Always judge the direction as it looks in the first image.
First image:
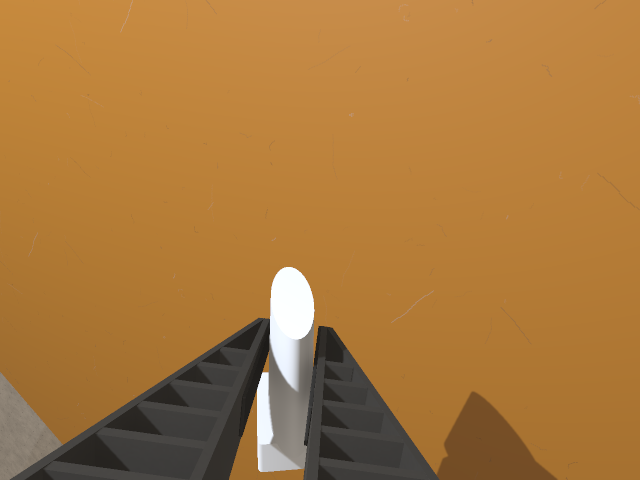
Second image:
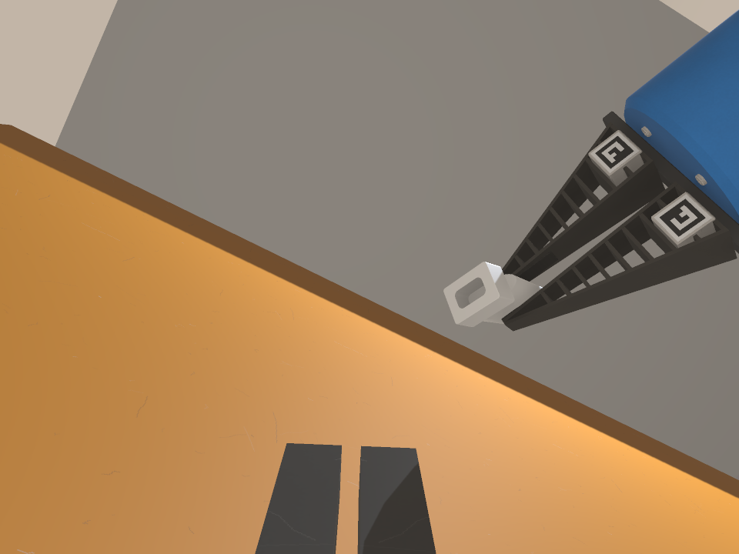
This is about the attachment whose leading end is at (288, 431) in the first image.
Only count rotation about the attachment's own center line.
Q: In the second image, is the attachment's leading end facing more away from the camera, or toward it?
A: toward

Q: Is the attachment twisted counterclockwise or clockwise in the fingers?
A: counterclockwise
